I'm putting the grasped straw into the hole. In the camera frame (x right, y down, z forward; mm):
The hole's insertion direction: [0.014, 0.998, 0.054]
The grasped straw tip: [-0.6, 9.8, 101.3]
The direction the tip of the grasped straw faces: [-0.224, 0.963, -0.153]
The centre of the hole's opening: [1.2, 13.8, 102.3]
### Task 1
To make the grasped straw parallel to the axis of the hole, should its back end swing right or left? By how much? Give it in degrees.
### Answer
left, 14 degrees

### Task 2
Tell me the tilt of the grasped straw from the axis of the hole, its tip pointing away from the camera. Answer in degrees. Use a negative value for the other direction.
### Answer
-12

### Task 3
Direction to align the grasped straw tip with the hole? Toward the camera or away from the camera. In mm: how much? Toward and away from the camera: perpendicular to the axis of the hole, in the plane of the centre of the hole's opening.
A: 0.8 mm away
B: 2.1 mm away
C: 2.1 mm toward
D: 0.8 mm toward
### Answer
A

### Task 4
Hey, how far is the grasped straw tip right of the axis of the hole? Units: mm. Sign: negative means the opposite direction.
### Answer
-1.8
